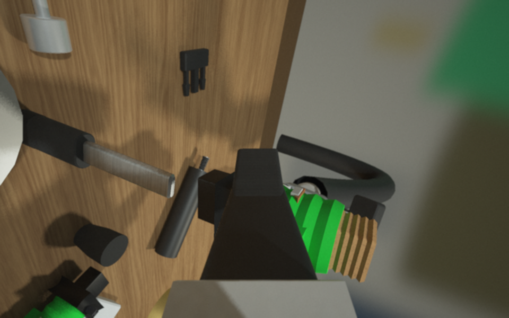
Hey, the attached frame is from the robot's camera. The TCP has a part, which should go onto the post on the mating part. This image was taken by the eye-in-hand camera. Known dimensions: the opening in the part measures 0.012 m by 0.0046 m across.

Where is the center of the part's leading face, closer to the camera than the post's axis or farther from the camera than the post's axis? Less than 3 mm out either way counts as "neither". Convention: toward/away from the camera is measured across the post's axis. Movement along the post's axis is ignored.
Farther
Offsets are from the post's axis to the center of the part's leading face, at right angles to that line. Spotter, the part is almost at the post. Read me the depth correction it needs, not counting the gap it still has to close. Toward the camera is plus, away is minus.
+4.1 mm
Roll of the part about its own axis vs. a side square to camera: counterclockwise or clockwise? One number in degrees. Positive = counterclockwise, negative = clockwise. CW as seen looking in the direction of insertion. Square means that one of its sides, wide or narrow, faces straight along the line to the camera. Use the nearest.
+35
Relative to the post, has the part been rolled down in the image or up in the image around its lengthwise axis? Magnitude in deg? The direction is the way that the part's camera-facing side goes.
Down, 3°
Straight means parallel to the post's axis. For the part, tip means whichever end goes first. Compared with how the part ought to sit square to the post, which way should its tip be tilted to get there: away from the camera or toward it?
Toward it
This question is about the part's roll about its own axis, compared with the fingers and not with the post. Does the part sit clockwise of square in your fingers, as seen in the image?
Yes
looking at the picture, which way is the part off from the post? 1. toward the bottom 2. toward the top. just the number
2
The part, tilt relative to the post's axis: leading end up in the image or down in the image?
Down
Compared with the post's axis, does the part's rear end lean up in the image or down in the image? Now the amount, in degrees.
Up, 2°
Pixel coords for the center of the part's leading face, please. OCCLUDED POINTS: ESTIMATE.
(206, 193)
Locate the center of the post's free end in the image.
(172, 187)
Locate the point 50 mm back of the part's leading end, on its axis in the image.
(324, 234)
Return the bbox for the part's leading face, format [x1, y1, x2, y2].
[197, 168, 215, 219]
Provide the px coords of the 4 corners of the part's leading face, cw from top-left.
(197, 177), (215, 168), (213, 206), (197, 219)
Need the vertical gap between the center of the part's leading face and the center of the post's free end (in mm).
13.2 mm
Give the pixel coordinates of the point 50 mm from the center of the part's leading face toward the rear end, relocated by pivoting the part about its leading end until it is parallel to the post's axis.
(322, 239)
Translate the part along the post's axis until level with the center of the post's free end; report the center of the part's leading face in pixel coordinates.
(180, 182)
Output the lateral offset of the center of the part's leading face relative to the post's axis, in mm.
5.0 mm
